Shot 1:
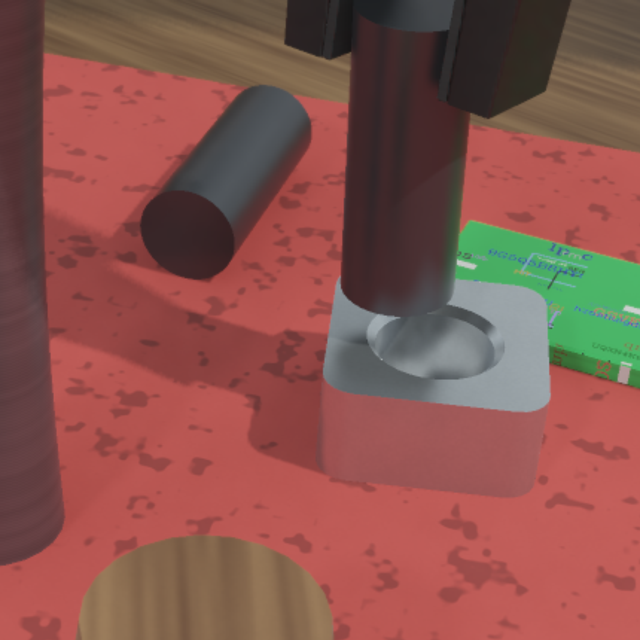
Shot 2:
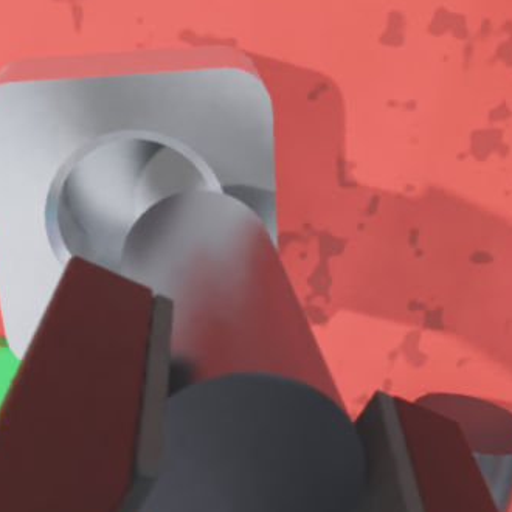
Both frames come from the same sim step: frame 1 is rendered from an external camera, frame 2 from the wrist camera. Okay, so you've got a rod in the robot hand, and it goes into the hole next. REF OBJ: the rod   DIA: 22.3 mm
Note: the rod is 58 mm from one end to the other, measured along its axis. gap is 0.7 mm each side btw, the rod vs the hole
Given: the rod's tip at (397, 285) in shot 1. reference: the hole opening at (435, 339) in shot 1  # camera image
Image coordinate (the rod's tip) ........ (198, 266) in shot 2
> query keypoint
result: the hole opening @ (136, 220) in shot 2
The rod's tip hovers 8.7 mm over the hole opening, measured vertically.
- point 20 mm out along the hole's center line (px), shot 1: (447, 251)
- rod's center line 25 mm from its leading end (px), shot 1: (405, 172)
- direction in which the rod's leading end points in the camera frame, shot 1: [-0.03, 0.82, 0.58]
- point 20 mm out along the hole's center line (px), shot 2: (133, 268)
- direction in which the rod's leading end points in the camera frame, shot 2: [-0.10, -0.43, 0.90]
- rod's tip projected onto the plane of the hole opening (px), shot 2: (196, 245)
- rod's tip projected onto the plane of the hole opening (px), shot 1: (393, 322)
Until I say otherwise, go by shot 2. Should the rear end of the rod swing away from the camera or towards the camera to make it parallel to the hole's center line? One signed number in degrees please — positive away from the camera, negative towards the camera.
+1
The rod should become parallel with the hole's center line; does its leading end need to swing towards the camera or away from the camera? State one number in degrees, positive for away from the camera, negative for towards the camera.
-1
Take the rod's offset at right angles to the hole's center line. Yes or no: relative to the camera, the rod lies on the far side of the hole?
Yes
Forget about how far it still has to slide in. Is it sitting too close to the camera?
No
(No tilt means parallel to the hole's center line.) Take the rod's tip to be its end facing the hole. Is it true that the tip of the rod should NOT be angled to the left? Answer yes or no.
yes
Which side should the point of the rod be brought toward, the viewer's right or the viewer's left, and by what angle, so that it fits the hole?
The viewer's right, 2°
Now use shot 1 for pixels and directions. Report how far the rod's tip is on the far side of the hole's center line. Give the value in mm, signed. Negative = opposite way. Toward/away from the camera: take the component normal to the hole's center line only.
+4.4
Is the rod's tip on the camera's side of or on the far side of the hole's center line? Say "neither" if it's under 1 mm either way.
far side
